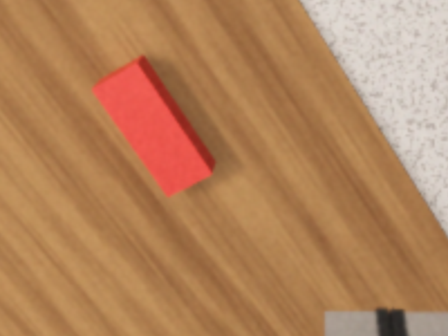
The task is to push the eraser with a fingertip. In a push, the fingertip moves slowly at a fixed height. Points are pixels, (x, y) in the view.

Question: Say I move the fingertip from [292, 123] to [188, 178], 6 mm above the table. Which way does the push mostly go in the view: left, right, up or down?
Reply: left

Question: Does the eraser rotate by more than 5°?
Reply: Yes.
